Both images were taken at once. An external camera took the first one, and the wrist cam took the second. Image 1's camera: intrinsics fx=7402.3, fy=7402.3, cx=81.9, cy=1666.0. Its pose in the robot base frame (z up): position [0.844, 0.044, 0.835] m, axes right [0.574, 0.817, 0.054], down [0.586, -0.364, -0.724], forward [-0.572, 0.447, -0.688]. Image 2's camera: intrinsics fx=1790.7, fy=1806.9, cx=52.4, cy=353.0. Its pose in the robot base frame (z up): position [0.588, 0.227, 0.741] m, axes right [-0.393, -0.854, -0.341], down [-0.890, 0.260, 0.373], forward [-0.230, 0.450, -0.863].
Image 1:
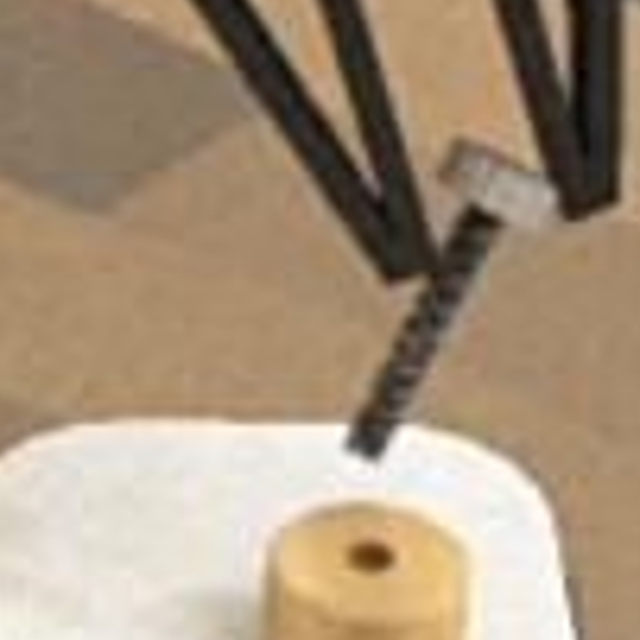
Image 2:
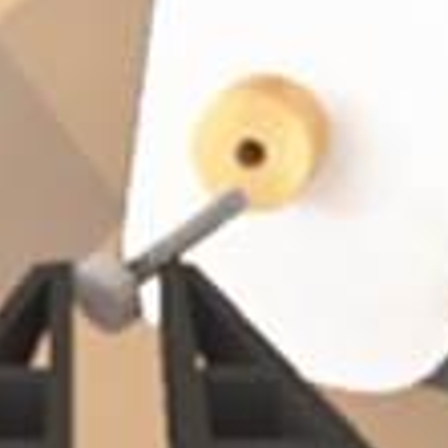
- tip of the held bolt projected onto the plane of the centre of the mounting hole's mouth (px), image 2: (254, 179)
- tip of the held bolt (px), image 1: (360, 456)
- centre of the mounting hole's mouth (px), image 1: (370, 557)
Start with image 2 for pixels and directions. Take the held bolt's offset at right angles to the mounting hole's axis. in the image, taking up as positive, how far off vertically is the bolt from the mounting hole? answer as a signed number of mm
-2.6 mm
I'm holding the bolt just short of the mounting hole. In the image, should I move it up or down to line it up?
up
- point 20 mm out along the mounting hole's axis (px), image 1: (397, 277)
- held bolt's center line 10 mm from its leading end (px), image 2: (168, 249)
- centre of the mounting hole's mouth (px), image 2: (250, 154)
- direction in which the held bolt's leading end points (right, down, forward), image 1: [-0.44, 0.85, 0.28]
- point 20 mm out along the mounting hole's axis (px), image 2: (194, 217)
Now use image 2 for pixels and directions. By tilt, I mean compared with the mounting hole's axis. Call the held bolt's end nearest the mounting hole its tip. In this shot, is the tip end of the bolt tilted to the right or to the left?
It's tilted to the right.
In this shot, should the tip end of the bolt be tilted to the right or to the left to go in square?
It should be tilted to the left.
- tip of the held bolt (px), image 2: (240, 196)
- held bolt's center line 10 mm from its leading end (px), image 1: (435, 307)
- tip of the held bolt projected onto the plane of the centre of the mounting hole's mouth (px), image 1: (352, 533)
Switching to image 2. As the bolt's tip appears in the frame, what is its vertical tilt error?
Tip tilted up
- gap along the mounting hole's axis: 5.7 mm
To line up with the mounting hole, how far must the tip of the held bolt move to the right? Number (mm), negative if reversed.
-0.5
